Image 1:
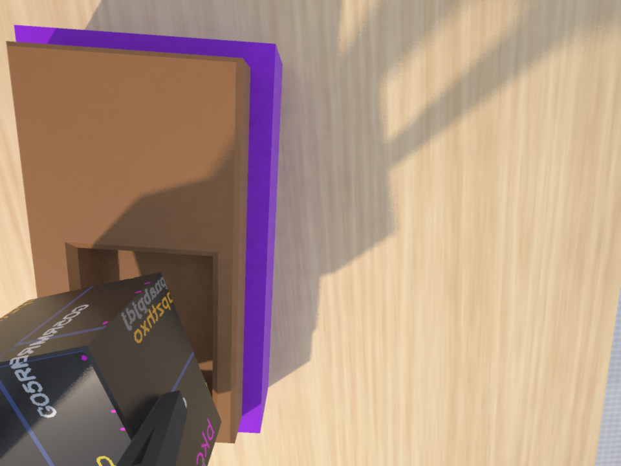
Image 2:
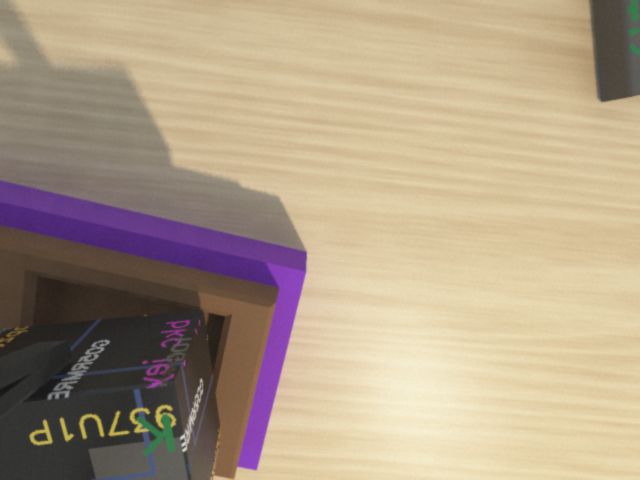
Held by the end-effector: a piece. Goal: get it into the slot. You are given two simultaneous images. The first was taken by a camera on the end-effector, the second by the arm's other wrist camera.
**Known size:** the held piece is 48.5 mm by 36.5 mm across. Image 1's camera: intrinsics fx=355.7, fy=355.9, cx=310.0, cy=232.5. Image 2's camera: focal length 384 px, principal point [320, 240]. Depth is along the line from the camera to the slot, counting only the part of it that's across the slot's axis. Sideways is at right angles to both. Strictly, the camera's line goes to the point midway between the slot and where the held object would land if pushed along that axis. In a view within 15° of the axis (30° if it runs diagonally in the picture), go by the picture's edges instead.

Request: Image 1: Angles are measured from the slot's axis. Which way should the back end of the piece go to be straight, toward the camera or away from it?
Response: Toward the camera, by 5°.

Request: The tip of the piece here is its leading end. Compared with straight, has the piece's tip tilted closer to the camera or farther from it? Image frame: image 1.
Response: Closer to the camera.

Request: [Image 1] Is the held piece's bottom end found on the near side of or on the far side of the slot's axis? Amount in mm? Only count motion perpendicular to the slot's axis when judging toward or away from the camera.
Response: 2.5 mm to the far side

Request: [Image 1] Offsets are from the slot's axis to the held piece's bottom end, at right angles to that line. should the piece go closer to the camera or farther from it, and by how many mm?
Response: closer to the camera, 2.5 mm

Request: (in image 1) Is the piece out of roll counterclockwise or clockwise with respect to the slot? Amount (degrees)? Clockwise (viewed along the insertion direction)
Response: 17 degrees counterclockwise

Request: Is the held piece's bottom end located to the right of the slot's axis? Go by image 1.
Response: Yes

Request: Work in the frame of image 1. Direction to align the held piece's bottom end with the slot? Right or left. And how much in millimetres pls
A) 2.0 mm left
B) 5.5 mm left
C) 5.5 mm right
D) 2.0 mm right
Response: A
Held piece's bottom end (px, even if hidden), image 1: [131, 363]
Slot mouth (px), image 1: [145, 335]
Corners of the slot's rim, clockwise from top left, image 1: [72, 249], [210, 258], [210, 411], [87, 404]
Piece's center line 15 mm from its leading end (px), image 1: [98, 406]
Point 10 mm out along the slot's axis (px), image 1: [129, 354]
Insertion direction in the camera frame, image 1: [0.00, -0.23, 0.97]
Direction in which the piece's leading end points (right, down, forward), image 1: [0.03, -0.33, 0.94]
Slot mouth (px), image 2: [119, 363]
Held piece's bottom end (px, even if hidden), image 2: [115, 384]
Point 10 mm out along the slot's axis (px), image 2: [100, 384]
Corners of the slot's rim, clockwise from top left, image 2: [32, 277], [223, 319], [198, 439], [19, 405]
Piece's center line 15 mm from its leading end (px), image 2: [88, 426]
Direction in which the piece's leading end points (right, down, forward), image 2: [-0.12, -0.25, 0.96]
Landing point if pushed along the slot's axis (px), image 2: [131, 365]
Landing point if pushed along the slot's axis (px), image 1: [146, 345]
